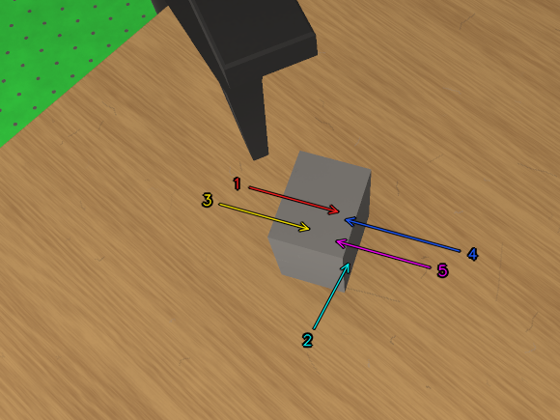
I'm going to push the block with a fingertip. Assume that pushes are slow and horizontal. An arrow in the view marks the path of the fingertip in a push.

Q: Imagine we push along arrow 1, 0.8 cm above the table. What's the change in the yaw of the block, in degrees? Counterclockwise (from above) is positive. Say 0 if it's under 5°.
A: -49

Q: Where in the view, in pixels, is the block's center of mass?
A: (323, 225)

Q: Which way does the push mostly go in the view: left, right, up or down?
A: right

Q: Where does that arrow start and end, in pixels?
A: From (249, 187) to (337, 211)
